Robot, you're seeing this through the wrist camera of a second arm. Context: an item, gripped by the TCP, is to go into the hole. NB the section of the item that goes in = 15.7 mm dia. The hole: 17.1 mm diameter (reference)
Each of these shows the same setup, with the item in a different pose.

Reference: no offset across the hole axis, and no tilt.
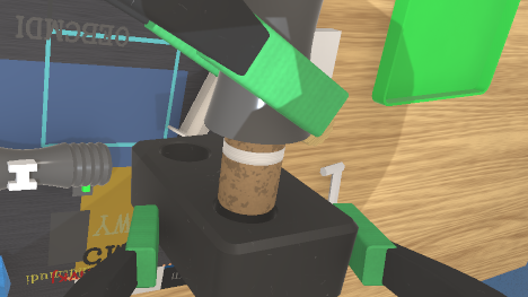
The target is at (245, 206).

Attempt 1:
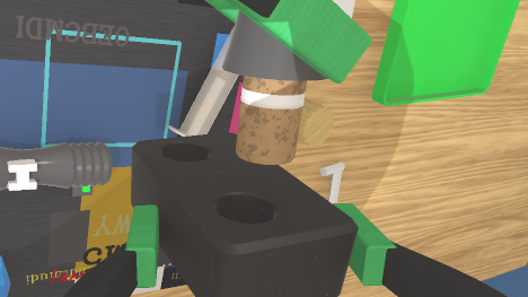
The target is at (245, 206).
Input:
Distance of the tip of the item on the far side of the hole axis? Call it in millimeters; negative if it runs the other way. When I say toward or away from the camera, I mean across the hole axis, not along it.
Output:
+3.3
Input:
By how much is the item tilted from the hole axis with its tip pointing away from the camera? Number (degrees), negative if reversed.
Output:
-4.6
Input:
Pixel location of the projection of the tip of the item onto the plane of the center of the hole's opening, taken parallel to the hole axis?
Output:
(257, 203)
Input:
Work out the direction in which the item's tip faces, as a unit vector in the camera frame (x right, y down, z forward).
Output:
[-0.05, 0.91, 0.42]
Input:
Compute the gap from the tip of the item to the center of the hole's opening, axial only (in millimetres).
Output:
14.4 mm

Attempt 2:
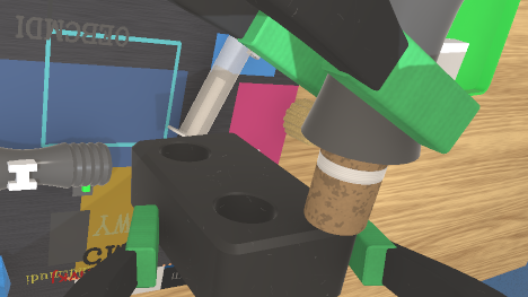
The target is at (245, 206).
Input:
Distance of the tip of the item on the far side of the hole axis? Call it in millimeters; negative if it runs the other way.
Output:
-4.4
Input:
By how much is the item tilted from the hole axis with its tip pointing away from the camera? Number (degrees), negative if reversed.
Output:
+0.9
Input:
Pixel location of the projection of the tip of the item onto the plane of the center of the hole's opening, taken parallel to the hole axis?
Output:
(331, 230)
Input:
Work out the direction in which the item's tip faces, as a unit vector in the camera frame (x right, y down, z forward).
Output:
[-0.10, 0.85, 0.52]
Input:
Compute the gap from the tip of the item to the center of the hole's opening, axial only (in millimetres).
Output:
3.4 mm

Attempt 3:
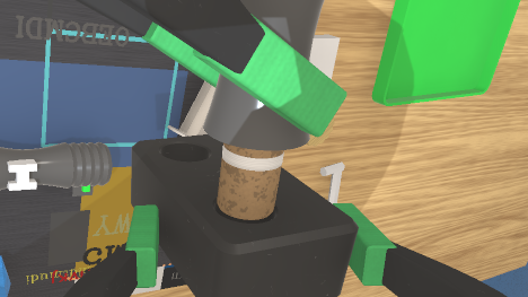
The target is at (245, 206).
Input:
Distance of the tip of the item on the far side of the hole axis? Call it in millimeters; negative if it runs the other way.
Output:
0.0
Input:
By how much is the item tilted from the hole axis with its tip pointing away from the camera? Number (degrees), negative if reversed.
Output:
0.0
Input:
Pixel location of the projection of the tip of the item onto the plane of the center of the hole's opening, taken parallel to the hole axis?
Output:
(245, 207)
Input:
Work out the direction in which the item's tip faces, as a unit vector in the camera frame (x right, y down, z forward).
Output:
[-0.05, 0.87, 0.49]
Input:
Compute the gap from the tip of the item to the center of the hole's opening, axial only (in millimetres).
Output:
0.2 mm

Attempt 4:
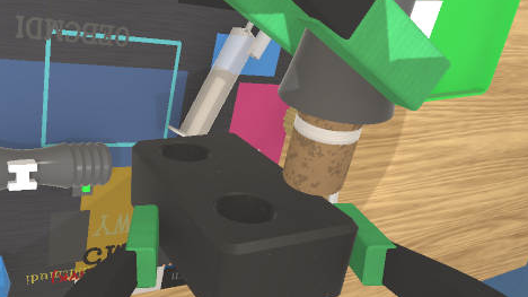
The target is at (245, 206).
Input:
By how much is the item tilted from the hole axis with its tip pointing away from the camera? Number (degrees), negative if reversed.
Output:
+4.7
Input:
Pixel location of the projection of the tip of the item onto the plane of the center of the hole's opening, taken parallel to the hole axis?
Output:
(304, 216)
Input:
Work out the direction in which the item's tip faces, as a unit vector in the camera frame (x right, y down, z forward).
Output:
[-0.09, 0.82, 0.57]
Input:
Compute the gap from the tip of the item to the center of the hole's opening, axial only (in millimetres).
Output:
10.8 mm

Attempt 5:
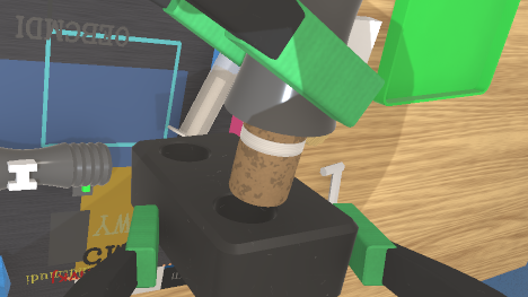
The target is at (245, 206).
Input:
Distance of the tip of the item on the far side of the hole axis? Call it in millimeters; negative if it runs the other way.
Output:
-3.6
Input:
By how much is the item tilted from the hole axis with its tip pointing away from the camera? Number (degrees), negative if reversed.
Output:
+2.1
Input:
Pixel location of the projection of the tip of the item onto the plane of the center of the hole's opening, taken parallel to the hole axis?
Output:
(253, 214)
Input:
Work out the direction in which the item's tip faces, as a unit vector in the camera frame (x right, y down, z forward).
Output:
[-0.15, 0.83, 0.54]
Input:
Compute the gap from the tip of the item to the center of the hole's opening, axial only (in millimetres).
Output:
6.9 mm

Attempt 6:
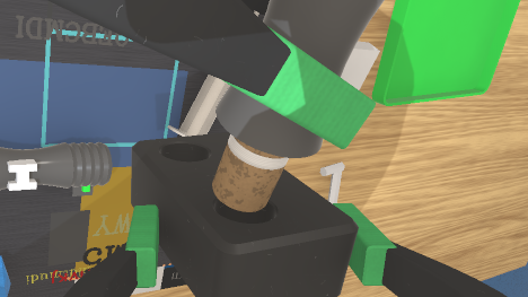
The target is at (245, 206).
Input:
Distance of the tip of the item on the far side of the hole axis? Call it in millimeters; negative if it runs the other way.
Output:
-1.4
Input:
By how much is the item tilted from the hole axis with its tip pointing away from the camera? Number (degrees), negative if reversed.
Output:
+9.2
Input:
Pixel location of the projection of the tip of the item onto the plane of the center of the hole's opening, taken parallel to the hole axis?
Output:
(237, 208)
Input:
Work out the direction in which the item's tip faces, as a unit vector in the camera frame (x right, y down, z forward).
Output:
[-0.24, 0.73, 0.64]
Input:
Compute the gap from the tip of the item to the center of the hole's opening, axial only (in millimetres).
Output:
4.5 mm

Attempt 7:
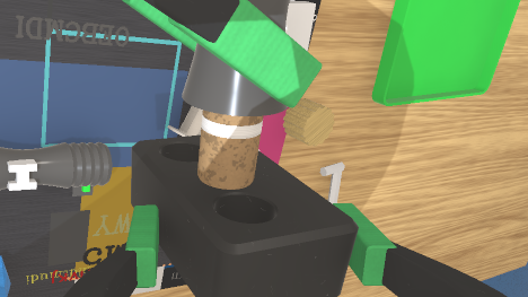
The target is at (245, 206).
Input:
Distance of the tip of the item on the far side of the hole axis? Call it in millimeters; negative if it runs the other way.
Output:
+3.2
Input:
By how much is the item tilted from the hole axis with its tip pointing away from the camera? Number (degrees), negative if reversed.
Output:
0.0
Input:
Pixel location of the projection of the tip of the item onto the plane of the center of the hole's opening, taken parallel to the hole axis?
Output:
(222, 198)
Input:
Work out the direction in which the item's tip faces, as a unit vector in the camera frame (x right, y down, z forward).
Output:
[-0.05, 0.87, 0.49]
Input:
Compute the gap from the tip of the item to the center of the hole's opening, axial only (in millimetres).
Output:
6.7 mm
